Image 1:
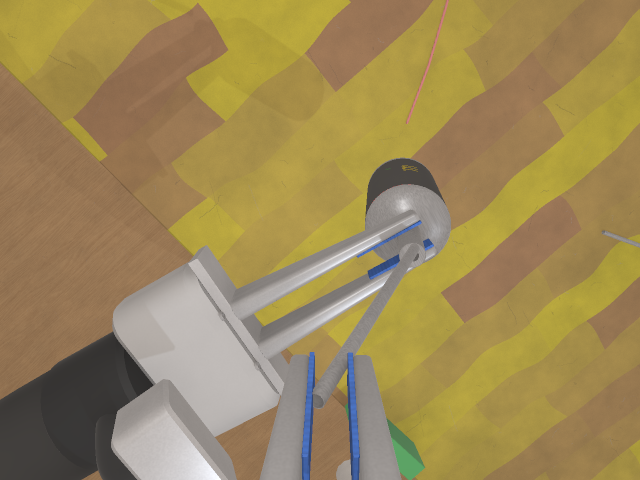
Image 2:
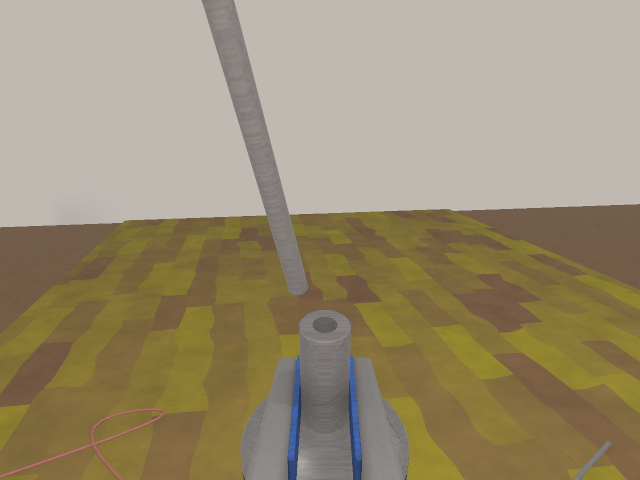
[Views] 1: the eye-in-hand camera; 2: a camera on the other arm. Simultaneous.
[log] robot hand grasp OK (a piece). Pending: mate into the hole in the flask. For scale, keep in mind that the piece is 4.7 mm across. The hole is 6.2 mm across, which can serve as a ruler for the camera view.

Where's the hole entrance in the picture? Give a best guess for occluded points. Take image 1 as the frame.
(412, 255)
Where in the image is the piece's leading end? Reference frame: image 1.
(414, 248)
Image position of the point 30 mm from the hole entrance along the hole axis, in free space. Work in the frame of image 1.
(417, 283)
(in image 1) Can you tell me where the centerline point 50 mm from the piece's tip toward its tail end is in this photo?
(384, 294)
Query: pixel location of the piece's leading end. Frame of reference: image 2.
(298, 287)
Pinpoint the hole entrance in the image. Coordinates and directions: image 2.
(324, 324)
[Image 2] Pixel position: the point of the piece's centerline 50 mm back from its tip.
(245, 96)
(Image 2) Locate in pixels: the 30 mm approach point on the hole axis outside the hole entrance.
(324, 214)
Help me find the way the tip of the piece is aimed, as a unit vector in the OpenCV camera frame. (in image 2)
[0.15, 0.72, 0.68]
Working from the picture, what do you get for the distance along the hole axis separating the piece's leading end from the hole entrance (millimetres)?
8.5 mm
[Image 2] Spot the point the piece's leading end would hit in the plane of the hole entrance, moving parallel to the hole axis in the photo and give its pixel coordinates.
(299, 315)
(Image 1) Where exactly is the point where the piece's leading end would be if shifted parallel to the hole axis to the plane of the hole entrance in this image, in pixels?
(413, 241)
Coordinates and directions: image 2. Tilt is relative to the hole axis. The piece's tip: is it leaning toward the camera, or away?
away
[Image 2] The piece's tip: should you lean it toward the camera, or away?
toward
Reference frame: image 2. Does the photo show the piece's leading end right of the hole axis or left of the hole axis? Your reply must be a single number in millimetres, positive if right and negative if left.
-6.3
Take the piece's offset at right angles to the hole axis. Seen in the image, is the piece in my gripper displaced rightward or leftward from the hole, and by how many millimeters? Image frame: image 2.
Leftward, 6.3 mm
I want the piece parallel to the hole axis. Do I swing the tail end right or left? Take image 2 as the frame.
Right
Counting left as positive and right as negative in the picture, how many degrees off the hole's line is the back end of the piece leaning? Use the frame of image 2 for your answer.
8.9°
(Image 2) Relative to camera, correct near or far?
Near
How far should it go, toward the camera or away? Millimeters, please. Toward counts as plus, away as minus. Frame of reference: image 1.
-7.2 mm
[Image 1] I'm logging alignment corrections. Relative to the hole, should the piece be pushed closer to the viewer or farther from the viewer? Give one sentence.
It should be pushed farther from the viewer.
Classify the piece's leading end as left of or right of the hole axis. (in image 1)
Right
